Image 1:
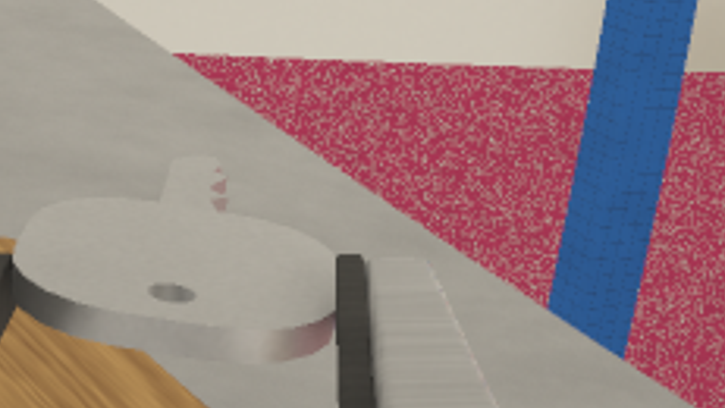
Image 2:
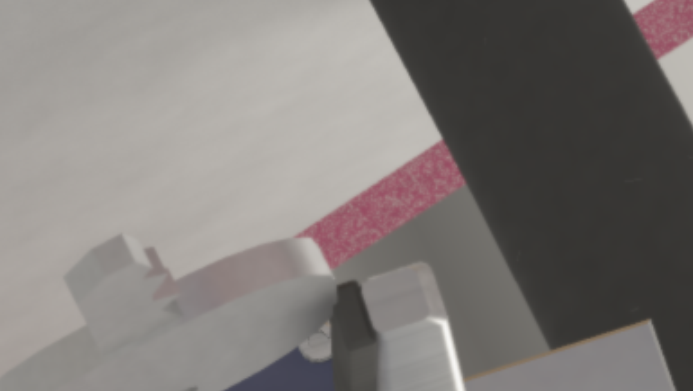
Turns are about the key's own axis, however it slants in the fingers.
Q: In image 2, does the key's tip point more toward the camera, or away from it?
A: toward

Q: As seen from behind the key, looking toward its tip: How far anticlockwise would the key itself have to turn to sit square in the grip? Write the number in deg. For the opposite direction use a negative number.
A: +9
